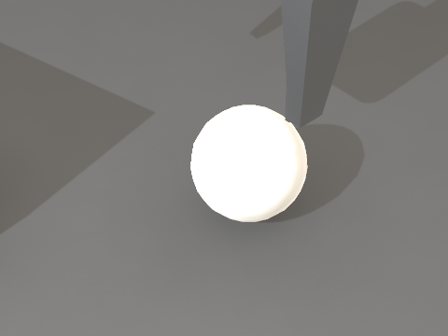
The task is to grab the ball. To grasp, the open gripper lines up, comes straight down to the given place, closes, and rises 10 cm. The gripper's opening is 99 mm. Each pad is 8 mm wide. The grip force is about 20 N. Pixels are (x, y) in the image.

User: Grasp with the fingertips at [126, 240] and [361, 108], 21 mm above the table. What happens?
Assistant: It's held firmly, and lifts cleanly.
